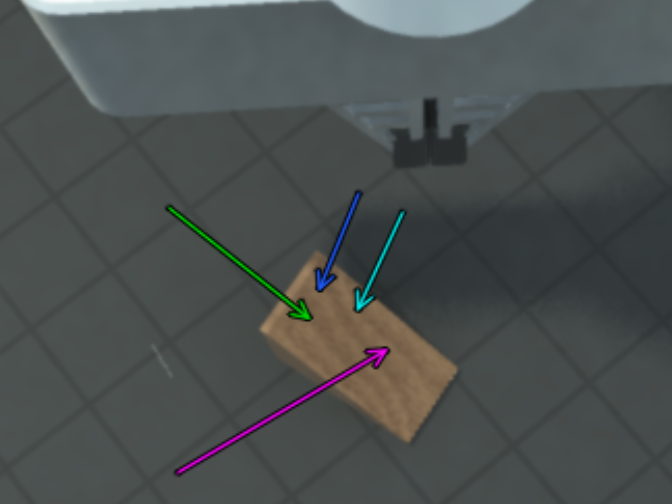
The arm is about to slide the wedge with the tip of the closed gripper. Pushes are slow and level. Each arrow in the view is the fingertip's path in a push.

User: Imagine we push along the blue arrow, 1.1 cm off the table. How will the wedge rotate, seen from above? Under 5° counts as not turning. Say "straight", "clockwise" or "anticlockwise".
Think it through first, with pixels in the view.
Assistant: The push goes from (358, 193) to (319, 288).
In the view, it goes mostly down.
The center of mass is at (346, 342).
The push's line passes left of the center of mass.
Pushing down, left of the center of mass, turns it counterclockwise.
Answer: anticlockwise
